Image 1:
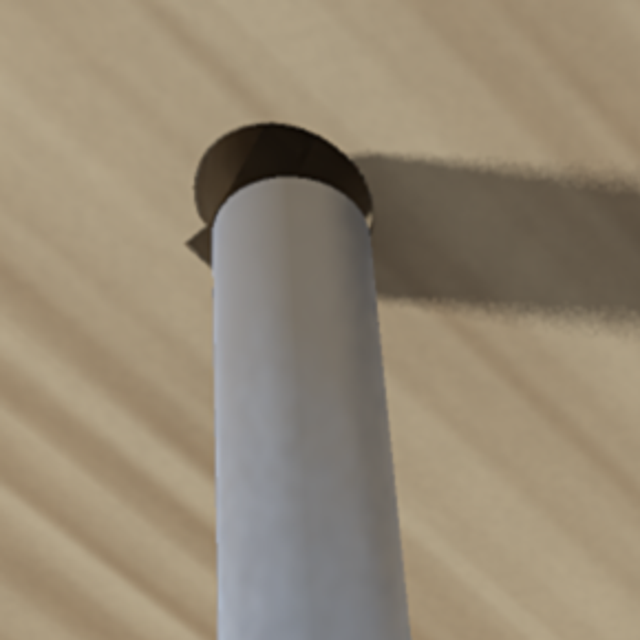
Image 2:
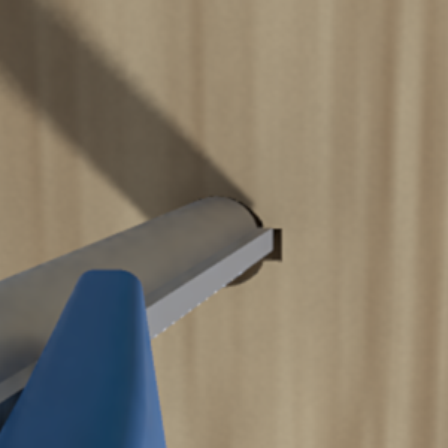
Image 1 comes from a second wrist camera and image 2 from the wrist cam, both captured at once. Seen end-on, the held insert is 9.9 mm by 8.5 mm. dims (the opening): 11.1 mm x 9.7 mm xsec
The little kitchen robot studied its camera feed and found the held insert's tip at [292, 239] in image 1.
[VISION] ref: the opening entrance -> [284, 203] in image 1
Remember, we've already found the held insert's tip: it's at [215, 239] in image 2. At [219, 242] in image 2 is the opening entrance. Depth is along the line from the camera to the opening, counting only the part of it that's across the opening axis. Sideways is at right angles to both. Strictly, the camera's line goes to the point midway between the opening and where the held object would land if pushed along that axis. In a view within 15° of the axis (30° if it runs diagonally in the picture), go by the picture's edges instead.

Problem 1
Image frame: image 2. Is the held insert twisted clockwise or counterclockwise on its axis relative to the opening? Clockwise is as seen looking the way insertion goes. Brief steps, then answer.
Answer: Across its tip, its midline runs from [215, 281] to [216, 196]
Matched to the opening, that would run from [213, 281] to [218, 196]
So it's rolled about 3° counterclockwise
Answer: counterclockwise
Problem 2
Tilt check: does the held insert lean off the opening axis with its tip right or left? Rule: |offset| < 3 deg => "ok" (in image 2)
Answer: right
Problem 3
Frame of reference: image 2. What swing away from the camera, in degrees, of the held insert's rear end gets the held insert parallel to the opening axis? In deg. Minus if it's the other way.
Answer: 14
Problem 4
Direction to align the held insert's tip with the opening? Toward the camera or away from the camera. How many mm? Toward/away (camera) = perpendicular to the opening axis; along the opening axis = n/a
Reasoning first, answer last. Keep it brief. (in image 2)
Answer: Image 2: tip at [215, 239], opening at [219, 242]
Image 1: tip at [292, 239], opening at [284, 203]
Let g be the gap along the axis, d the offset away from image 2's camera, and s the offset to the right in image 2
s ≈ -0.5 mm
In image 2 it looks -0.1 mm out along the axis: 0.44 g + 0.9 d = -0.1
In image 1 it looks 1.7 mm out along the axis: 0.45 g - 0.65 d + 0.61 s = 1.7
Solving: g = 2.5 mm, d = -1.3 mm
Answer: away, 1.3 mm
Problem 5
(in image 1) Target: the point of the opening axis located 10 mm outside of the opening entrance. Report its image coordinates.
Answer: [248, 277]
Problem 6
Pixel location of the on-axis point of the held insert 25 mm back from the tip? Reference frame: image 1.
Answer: [310, 539]
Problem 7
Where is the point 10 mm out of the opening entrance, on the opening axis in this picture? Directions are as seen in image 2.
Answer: [196, 284]
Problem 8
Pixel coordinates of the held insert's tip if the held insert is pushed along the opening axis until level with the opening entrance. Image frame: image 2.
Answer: [221, 229]
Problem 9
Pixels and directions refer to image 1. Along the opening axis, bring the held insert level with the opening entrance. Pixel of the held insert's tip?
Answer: [300, 222]
